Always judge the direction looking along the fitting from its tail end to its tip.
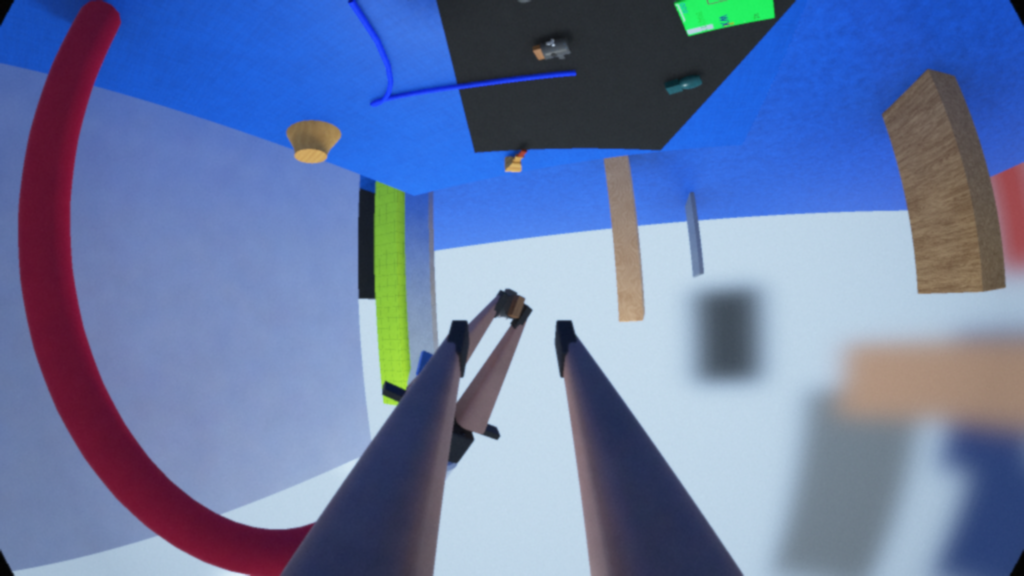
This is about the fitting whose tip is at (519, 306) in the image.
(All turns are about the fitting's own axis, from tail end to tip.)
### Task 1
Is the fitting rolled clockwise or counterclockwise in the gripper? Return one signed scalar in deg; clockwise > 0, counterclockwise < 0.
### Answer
4.1
